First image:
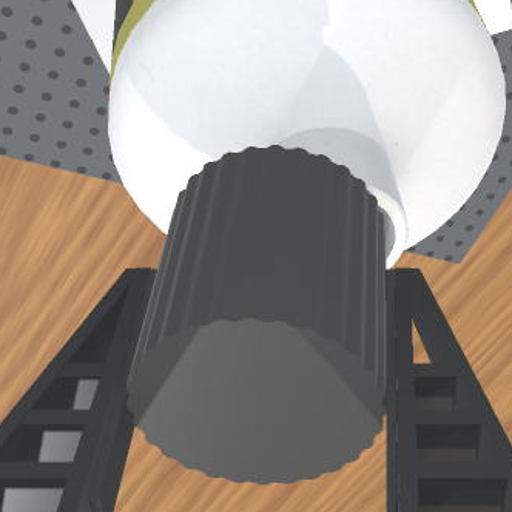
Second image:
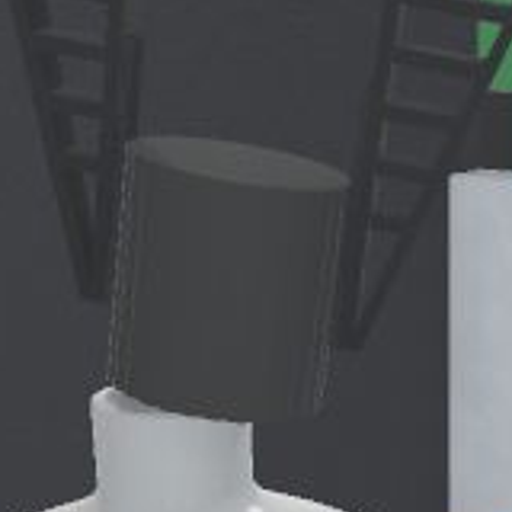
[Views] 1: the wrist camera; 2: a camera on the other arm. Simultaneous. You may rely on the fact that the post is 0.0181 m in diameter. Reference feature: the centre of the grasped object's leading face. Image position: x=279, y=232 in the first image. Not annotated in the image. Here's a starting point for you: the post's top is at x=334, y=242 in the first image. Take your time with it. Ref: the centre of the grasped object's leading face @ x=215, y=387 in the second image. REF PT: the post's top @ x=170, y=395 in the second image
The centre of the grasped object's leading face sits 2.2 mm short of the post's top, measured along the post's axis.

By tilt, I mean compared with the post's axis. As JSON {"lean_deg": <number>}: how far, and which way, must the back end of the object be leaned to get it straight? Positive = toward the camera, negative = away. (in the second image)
{"lean_deg": -5}
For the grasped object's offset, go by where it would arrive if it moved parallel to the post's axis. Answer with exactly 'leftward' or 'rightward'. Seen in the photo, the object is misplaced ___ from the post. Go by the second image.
rightward
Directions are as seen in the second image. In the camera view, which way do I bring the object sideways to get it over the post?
To the left
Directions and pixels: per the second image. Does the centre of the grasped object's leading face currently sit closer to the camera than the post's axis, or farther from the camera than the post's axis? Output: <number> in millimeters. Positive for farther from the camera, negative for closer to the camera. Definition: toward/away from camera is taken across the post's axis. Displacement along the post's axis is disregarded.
-6.0
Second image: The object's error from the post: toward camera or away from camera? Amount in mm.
Toward camera, 6.0 mm.
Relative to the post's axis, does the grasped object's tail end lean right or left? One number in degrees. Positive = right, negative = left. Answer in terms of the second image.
9
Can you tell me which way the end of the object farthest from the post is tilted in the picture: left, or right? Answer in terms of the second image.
Right
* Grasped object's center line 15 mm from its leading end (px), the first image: x=267, y=328
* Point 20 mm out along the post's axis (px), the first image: x=359, y=373
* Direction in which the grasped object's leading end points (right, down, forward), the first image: [0.00, -0.65, 0.76]
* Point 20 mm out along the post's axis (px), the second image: x=159, y=220
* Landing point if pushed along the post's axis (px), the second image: x=216, y=406
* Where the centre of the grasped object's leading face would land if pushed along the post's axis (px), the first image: x=278, y=218
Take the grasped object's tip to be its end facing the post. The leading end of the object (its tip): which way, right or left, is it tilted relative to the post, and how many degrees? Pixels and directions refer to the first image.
Right, 9°
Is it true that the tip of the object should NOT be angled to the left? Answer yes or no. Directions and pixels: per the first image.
no
